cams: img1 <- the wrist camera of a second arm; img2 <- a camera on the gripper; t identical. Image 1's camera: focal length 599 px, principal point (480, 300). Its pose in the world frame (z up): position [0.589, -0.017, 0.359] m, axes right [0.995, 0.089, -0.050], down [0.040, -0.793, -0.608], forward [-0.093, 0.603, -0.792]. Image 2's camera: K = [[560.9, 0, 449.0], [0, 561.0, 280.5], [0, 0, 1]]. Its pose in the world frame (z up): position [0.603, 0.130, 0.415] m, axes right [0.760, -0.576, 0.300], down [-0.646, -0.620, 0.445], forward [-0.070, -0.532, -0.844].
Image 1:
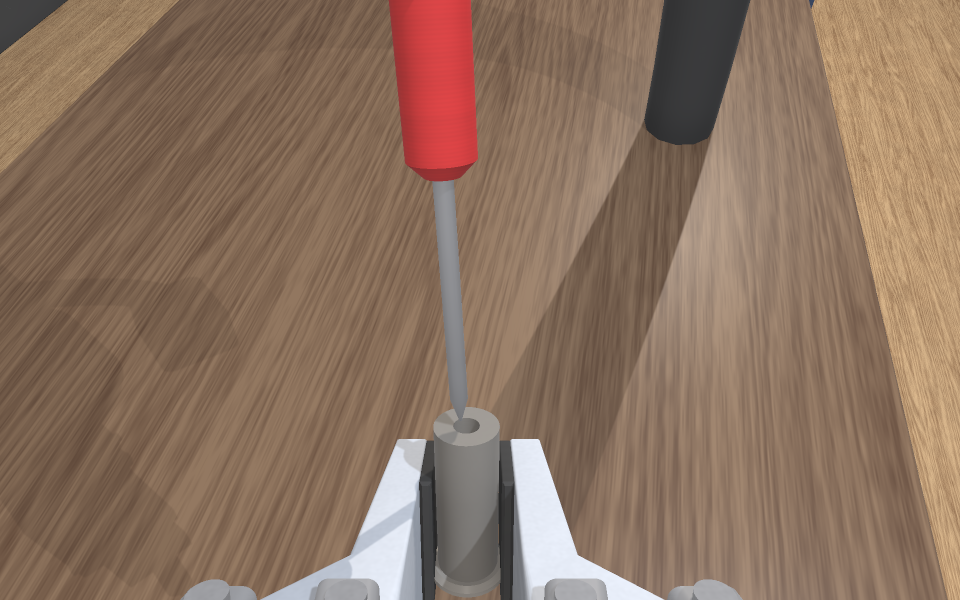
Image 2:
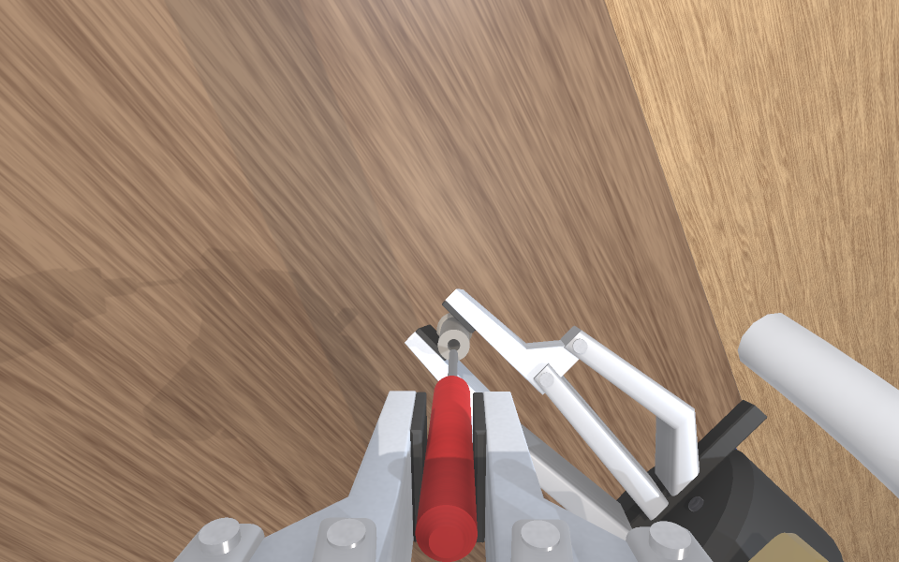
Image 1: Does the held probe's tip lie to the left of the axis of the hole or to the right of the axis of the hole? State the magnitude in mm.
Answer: 1 mm left
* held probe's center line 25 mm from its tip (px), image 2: (452, 375)
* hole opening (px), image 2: (453, 345)
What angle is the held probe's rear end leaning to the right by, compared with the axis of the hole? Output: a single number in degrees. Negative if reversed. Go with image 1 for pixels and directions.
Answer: -3
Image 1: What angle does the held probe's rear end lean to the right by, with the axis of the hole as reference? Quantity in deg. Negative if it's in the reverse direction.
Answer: -3
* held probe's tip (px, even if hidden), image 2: (453, 350)
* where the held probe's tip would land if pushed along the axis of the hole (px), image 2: (453, 349)
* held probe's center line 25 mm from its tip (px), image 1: (449, 265)
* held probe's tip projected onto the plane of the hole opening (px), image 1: (460, 428)
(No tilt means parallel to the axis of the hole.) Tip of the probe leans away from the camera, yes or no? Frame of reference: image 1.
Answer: Yes
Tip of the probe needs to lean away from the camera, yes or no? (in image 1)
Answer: No
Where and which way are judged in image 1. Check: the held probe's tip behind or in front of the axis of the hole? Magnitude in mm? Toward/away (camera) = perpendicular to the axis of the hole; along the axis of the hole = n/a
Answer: 1 mm in front
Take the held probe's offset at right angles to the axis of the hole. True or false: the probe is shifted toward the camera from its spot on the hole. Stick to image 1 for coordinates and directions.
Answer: True
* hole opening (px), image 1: (466, 425)
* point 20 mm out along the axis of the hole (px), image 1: (465, 304)
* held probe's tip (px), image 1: (460, 420)
